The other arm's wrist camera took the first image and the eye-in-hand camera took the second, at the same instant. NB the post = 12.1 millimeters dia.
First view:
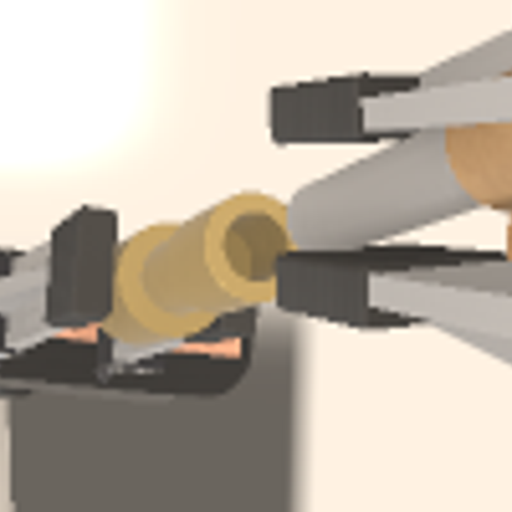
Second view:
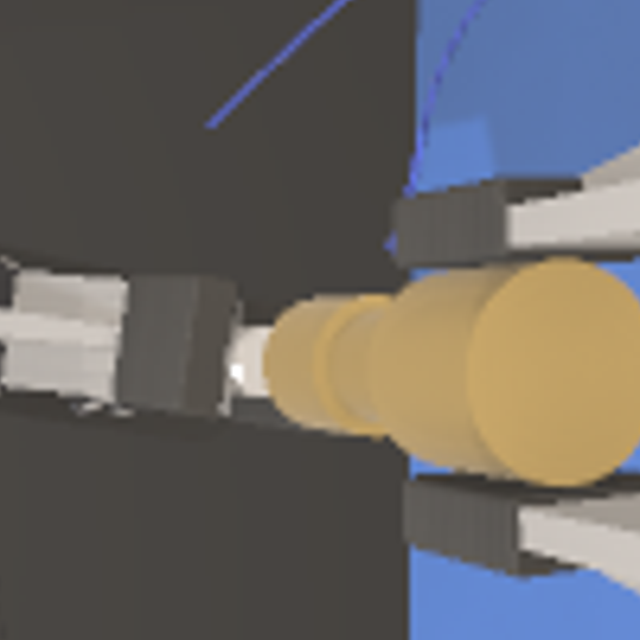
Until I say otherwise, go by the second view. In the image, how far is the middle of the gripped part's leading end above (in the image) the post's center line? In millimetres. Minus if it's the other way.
0.2
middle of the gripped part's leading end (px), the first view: x=256, y=246
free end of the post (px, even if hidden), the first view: x=318, y=221
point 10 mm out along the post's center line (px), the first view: x=292, y=232
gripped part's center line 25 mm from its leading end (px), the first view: x=207, y=265
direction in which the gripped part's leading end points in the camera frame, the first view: [0.50, -0.30, -0.81]
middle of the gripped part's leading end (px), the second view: x=323, y=363
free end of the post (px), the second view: x=267, y=362
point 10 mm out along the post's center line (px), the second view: x=288, y=363
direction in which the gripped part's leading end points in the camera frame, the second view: [-0.53, 0.09, 0.85]
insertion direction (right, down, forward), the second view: [-0.53, 0.09, 0.85]
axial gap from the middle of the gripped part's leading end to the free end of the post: 25.5 mm
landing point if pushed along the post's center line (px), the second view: x=267, y=361
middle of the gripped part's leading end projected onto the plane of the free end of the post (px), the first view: x=319, y=221
